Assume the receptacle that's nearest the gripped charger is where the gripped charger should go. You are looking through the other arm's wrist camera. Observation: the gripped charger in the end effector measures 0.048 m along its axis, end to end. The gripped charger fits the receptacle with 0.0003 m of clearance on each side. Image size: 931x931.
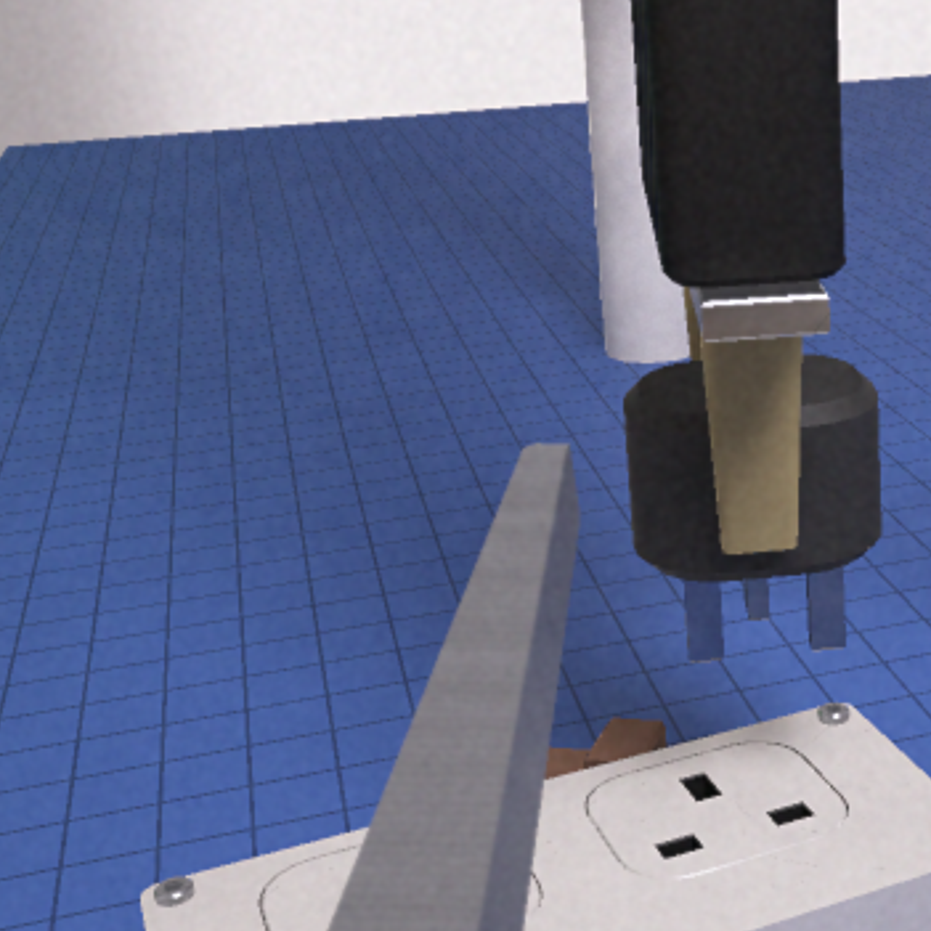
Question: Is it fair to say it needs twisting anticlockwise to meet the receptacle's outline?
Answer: Yes

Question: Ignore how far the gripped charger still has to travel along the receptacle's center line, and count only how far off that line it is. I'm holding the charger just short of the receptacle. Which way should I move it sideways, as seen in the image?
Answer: Left.

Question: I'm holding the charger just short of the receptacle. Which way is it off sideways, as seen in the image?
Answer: Right.

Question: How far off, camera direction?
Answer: 6.7 mm too far from the camera.

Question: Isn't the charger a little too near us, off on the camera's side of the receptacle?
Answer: No
